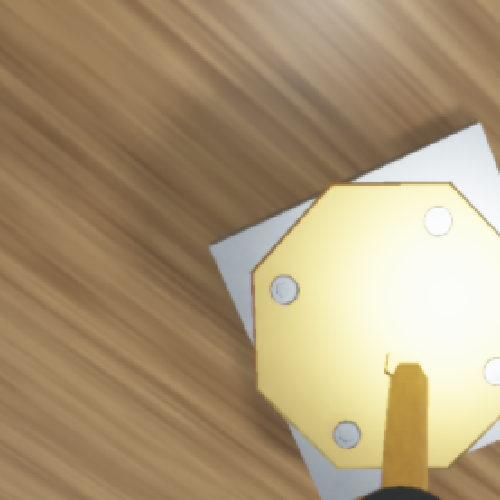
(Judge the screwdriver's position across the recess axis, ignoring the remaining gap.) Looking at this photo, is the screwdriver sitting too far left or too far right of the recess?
It's sitting too far right.
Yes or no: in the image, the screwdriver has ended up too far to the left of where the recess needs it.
No
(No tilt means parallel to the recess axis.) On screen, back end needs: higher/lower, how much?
Higher, 21°
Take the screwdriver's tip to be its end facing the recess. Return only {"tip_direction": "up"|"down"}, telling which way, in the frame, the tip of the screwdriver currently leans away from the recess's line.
{"tip_direction": "up"}
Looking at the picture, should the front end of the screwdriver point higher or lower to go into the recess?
lower
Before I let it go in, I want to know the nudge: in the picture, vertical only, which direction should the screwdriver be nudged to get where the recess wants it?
Up
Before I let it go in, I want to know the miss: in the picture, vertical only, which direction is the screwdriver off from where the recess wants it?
Down
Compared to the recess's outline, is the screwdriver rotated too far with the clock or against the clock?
with
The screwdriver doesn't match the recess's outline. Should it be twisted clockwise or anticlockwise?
anticlockwise
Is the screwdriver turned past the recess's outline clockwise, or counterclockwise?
clockwise
